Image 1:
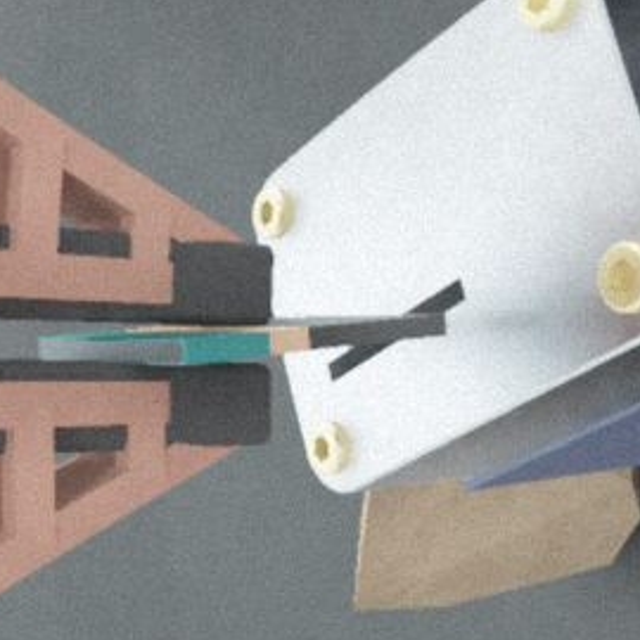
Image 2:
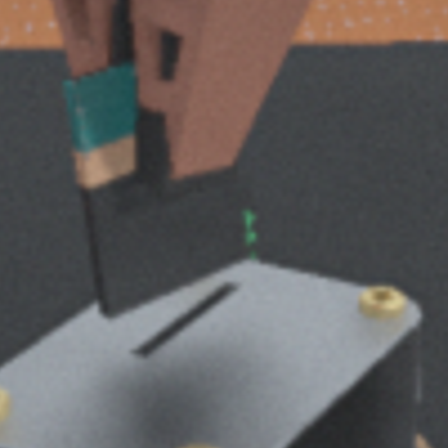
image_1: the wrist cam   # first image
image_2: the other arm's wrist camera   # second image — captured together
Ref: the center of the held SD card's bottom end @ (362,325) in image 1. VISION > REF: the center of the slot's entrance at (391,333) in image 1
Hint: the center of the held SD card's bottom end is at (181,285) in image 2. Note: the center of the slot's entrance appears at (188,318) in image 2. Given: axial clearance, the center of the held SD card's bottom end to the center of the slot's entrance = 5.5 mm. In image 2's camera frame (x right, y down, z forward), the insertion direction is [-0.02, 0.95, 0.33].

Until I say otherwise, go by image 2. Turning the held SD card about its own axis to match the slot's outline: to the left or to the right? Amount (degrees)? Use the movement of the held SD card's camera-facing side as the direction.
right, 22 deg

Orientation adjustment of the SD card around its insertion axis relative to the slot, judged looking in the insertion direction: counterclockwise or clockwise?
counterclockwise

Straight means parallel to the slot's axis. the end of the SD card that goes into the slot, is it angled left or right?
right

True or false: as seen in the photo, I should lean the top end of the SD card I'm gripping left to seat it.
False

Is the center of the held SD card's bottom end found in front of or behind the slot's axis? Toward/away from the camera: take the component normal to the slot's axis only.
in front

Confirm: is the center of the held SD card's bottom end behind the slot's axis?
no
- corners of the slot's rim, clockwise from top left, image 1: (326,363), (460,276), (467,299), (331,384)
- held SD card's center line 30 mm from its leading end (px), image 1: (122,348)
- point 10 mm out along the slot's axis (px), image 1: (318,334)
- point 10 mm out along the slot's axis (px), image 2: (187,248)
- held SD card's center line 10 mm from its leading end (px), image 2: (171,215)
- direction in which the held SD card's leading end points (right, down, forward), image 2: [0.09, 0.94, 0.34]
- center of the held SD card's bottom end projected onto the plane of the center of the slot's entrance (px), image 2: (181,324)
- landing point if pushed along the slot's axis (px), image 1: (401,325)

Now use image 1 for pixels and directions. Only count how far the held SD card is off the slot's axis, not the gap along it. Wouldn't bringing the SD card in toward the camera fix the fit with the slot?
No

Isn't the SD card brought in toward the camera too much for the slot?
Yes
